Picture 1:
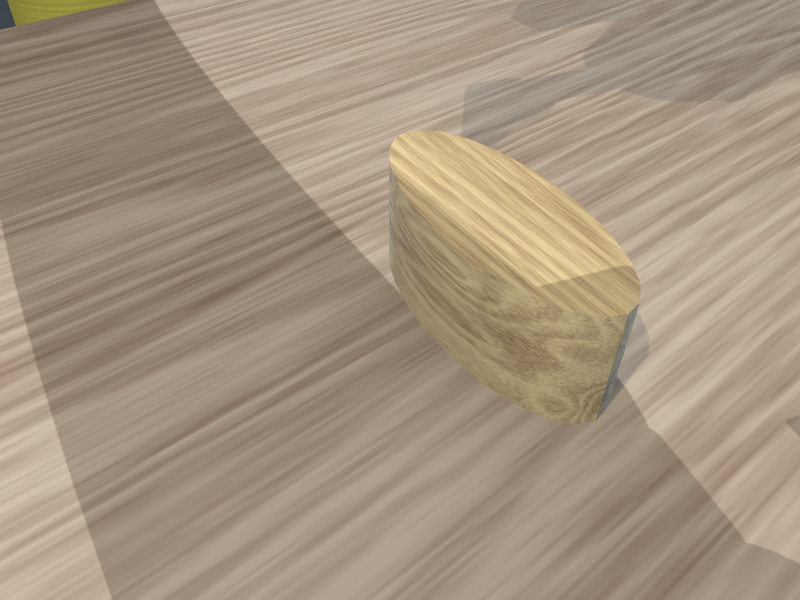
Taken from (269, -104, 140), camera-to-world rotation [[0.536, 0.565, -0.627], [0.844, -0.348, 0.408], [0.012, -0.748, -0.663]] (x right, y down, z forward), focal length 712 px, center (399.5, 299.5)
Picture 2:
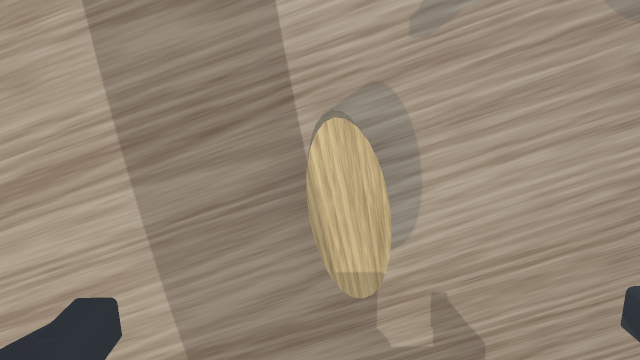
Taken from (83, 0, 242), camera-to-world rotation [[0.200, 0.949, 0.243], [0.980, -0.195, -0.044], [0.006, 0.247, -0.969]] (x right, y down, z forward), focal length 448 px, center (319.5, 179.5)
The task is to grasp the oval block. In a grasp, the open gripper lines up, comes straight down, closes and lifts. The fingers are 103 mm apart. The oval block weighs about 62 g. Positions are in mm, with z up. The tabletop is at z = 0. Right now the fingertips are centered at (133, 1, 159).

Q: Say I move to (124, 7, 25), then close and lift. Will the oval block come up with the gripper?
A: Yes.

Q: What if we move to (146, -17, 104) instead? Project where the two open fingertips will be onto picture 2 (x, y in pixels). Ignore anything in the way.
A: (151, 269) and (458, 263)

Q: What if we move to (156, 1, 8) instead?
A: (251, 202) and (440, 198)

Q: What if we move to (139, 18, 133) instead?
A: (229, 270) and (620, 262)

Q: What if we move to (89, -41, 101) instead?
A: (28, 116) and (357, 109)

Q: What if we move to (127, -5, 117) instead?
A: (156, 223) and (507, 215)

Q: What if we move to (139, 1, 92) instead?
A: (206, 227) and (496, 221)

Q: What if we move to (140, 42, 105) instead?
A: (319, 220) and (637, 213)

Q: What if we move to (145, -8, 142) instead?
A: (127, 324) and (538, 315)
